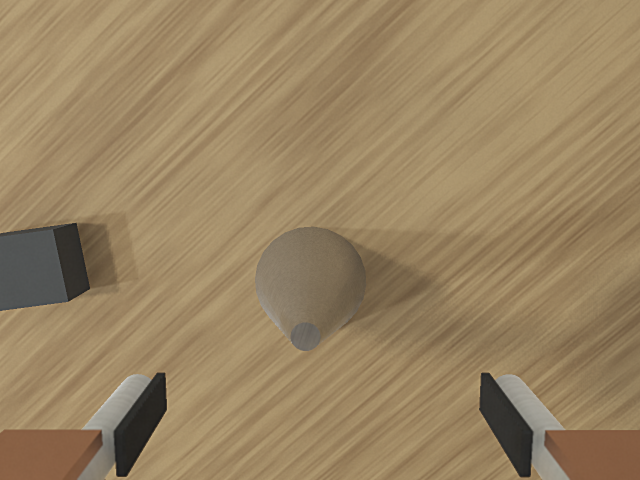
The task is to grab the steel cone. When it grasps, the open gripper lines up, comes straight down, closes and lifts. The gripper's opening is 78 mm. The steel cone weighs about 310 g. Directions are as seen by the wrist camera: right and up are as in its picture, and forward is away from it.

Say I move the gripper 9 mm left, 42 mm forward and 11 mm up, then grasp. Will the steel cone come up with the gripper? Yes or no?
Yes
